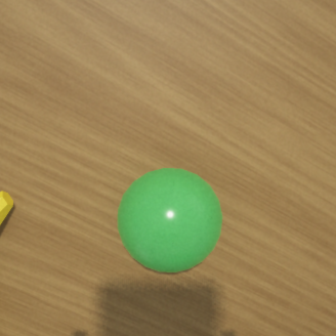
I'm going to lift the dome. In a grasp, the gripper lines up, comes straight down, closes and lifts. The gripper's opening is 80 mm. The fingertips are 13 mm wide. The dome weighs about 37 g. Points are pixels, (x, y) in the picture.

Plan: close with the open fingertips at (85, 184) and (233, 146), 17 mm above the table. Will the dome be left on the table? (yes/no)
yes
